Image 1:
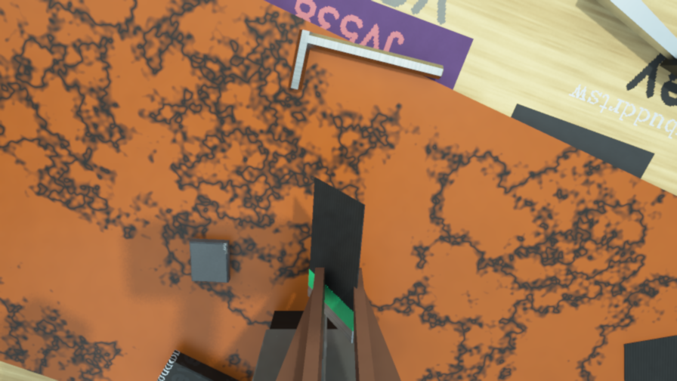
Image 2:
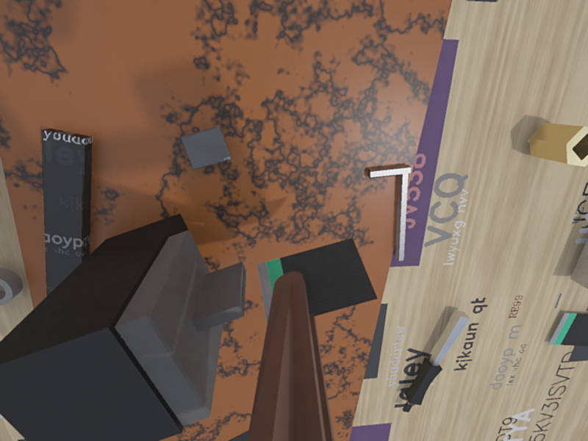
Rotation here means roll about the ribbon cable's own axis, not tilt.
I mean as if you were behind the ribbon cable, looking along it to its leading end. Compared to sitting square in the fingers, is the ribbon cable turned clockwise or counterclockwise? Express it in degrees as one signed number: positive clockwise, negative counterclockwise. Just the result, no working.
-30.2
